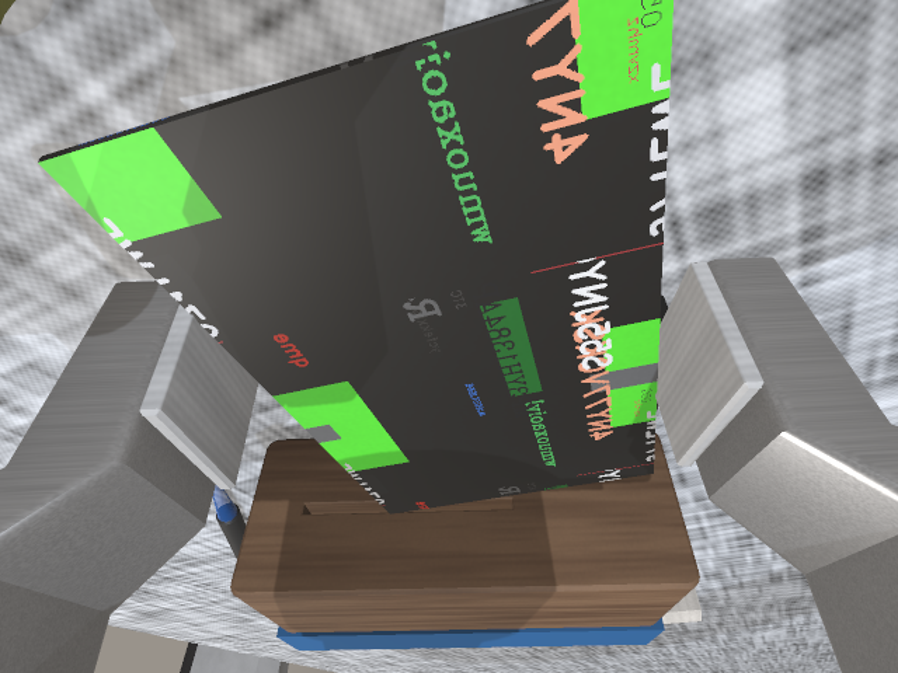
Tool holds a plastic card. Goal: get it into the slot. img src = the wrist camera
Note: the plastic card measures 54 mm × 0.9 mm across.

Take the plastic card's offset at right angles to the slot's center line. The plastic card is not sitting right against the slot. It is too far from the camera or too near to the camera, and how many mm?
Too near to the camera, by 15 mm.
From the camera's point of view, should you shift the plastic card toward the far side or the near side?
The far side
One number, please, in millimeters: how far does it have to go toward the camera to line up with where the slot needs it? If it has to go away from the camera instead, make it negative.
-15 mm
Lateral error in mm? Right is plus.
25 mm
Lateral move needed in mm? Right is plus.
-25 mm
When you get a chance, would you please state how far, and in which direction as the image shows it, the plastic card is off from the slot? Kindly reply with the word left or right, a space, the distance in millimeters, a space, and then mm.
right 25 mm
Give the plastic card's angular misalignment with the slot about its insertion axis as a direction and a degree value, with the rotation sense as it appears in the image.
anticlockwise 2 deg
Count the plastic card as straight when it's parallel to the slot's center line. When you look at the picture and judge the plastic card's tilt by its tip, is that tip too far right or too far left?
The tip is too far right.
